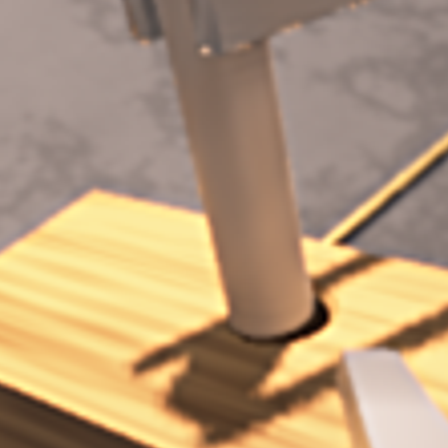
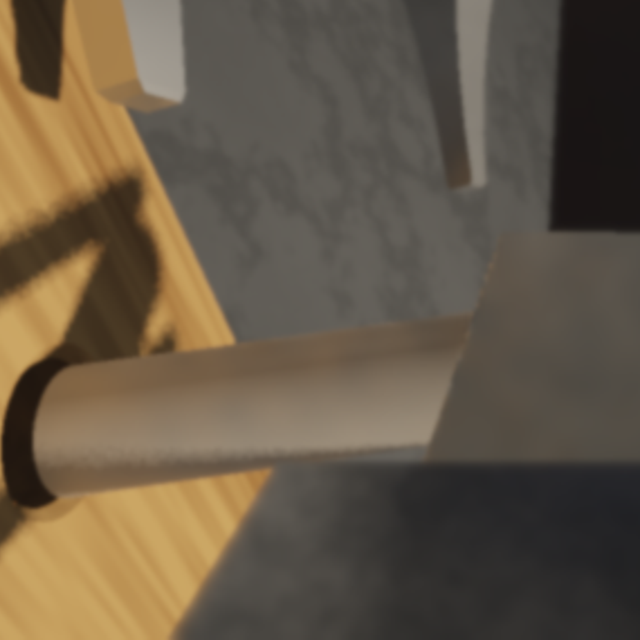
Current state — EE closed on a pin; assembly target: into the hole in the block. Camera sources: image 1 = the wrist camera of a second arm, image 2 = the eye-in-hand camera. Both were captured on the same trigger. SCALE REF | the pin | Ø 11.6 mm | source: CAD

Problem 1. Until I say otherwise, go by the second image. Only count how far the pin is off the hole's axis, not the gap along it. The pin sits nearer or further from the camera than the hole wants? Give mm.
Further, 1.5 mm.
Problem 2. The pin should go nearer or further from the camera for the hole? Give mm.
Nearer, 1.5 mm.
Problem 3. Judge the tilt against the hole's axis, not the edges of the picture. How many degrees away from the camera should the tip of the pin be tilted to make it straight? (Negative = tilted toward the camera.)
2°
